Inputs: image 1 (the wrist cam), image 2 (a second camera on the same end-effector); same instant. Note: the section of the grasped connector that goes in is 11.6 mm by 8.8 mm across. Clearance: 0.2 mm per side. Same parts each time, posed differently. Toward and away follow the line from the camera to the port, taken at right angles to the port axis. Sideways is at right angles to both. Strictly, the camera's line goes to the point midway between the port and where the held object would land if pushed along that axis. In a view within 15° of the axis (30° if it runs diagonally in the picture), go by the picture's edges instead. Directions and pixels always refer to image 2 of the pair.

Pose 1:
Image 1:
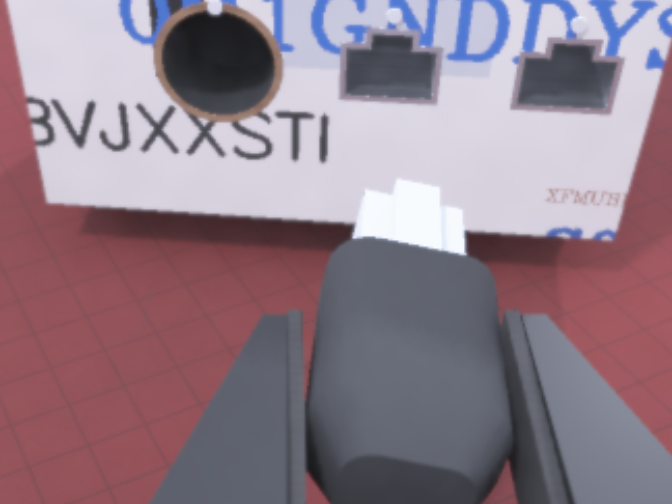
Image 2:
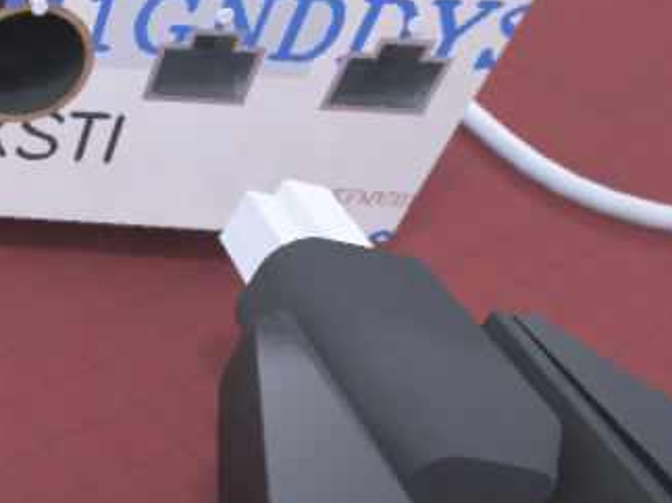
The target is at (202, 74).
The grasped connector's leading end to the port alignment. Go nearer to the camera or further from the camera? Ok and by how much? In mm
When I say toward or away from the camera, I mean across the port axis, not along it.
Nearer, 5 mm
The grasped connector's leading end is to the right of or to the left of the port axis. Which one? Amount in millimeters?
0 mm
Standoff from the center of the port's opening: 28 mm

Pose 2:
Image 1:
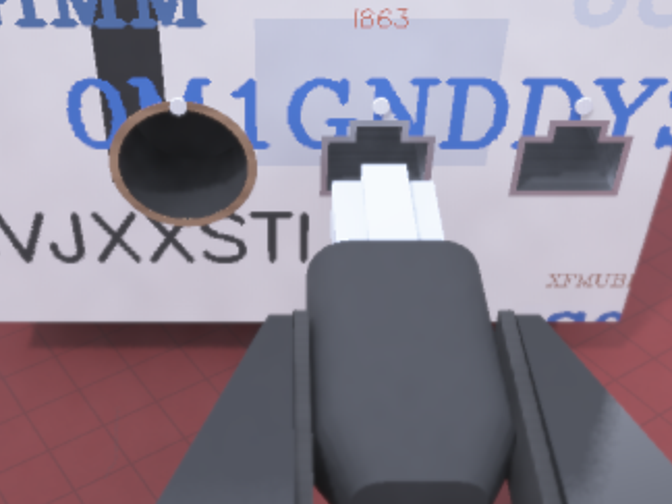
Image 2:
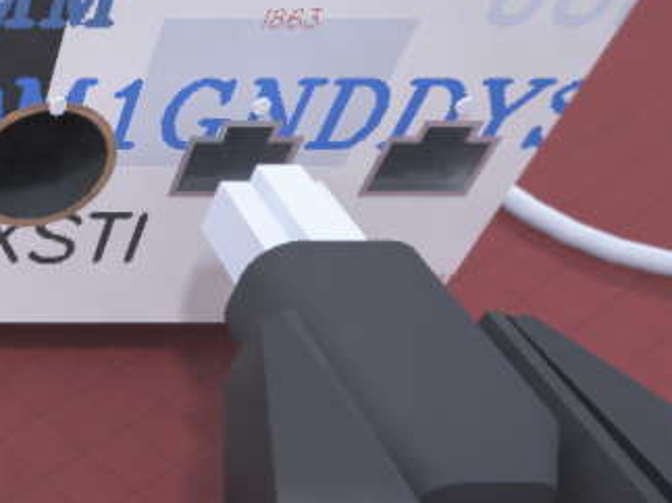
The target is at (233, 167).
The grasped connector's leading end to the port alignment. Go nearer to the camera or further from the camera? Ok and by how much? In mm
0 mm
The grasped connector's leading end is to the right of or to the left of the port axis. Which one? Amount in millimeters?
0 mm
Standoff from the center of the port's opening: 8 mm

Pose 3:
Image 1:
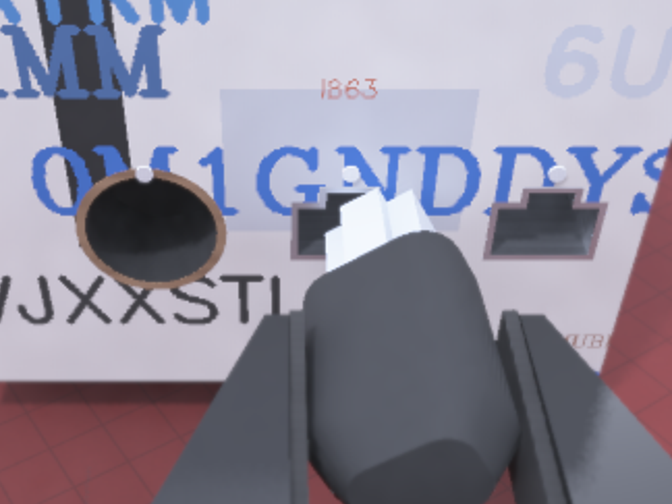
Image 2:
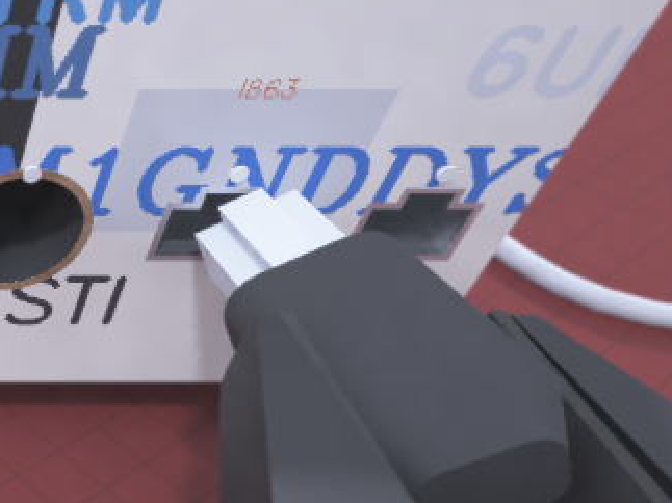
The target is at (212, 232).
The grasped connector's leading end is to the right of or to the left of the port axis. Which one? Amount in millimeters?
Right, 3 mm
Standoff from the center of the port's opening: 1 mm

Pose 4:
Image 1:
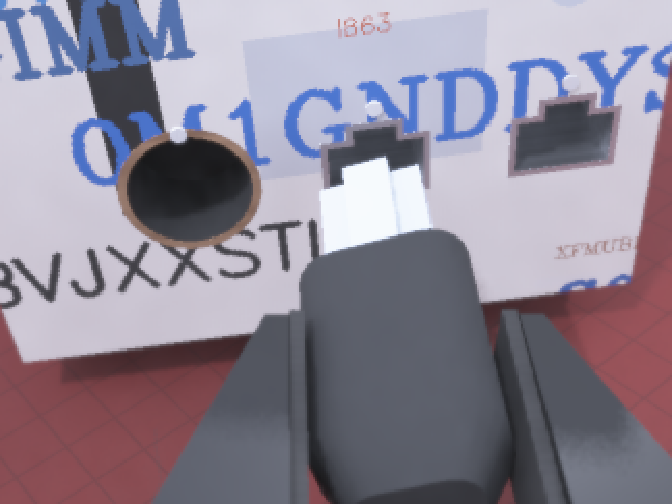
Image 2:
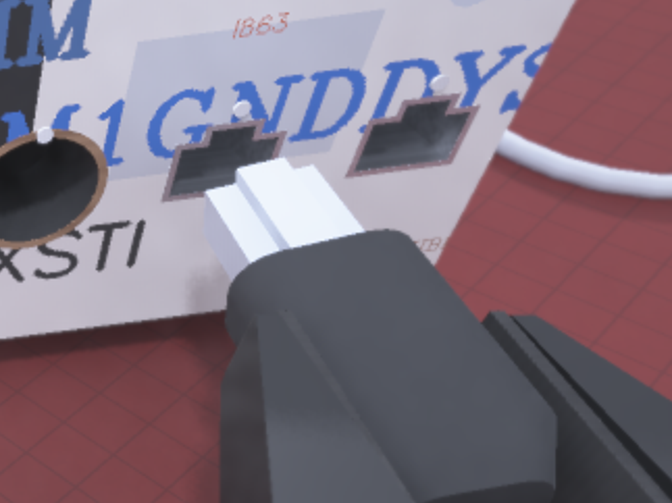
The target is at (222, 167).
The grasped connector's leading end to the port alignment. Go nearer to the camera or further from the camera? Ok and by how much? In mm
Further, 3 mm
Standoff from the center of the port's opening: 10 mm

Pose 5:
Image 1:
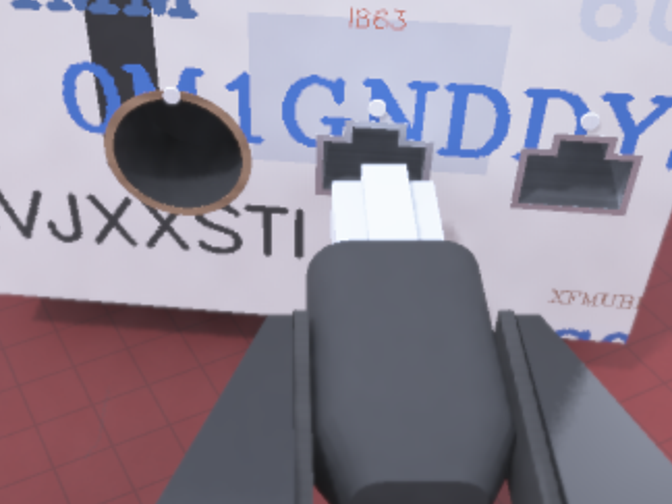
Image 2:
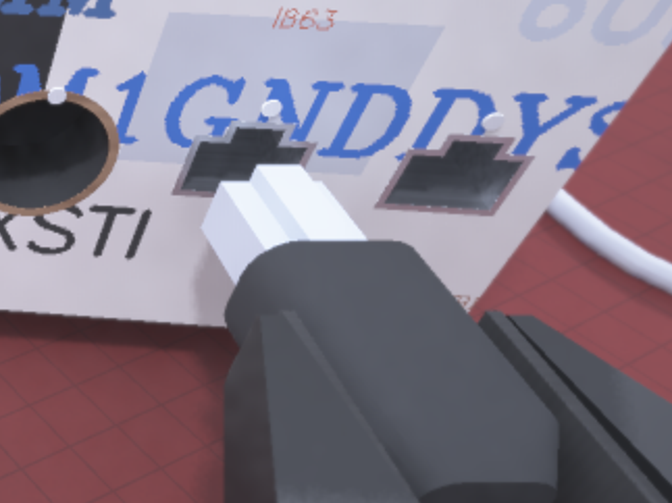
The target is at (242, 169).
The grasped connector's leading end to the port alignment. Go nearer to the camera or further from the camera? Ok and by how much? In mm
Nearer, 2 mm
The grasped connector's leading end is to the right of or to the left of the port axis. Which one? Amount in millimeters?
0 mm
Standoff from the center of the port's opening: 5 mm

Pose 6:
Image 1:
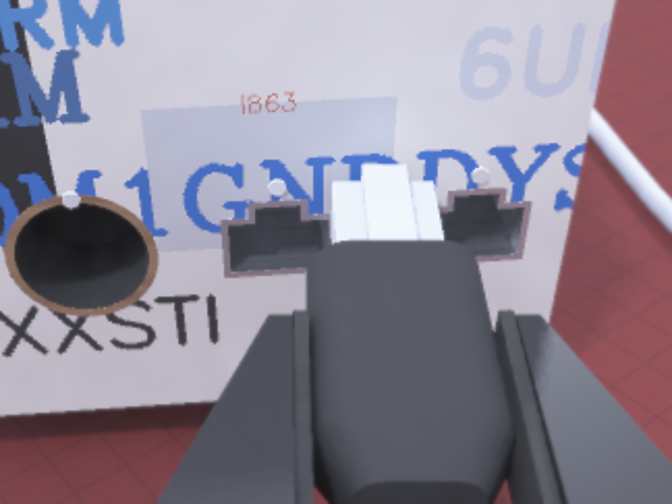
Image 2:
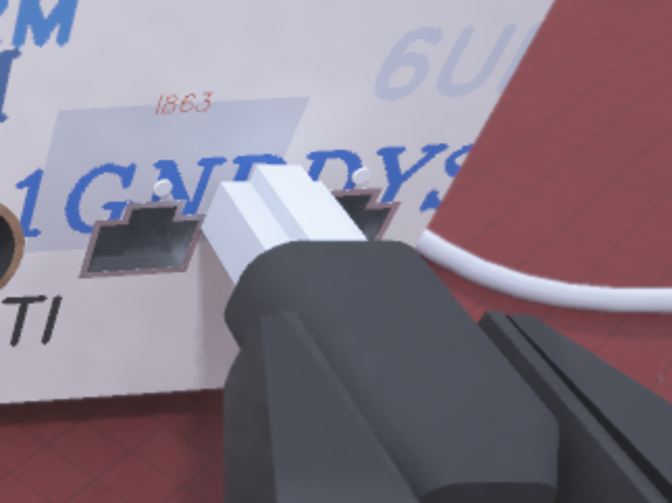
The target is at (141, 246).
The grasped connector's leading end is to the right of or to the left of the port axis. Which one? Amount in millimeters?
Right, 13 mm
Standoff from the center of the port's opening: 1 mm
